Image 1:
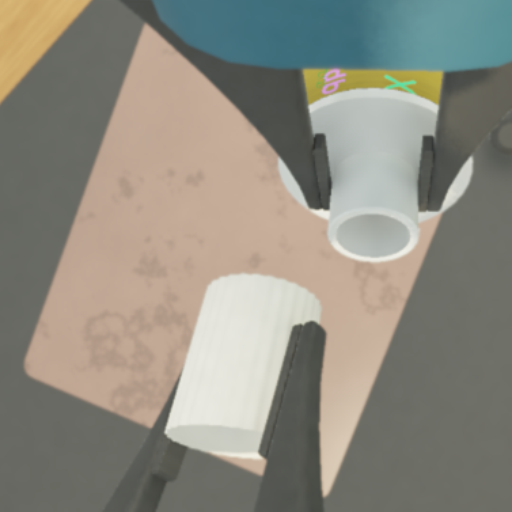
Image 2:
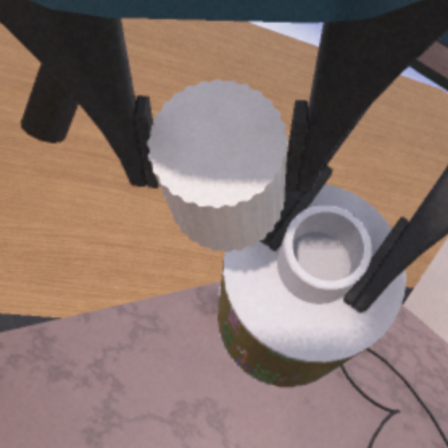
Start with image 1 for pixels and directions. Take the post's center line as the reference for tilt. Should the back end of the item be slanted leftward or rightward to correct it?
It should be slanted rightward.

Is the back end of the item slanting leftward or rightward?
It slants leftward.

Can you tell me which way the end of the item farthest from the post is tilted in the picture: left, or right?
Left

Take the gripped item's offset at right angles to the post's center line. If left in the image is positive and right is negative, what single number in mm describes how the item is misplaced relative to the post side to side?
+23.6 mm

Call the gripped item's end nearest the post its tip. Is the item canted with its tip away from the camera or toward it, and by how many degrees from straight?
Tip toward the camera, 4°

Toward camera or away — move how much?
12.0 mm toward the camera.
